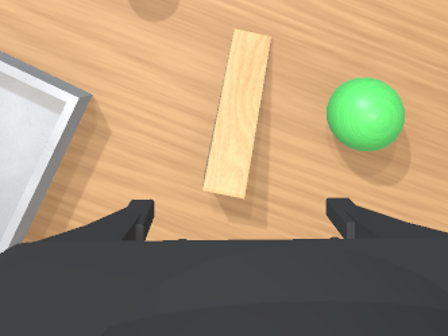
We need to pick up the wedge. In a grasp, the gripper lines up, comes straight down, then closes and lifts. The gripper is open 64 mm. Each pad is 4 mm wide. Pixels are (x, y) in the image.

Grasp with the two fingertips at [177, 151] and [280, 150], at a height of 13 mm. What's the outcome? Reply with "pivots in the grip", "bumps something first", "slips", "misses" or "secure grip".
secure grip
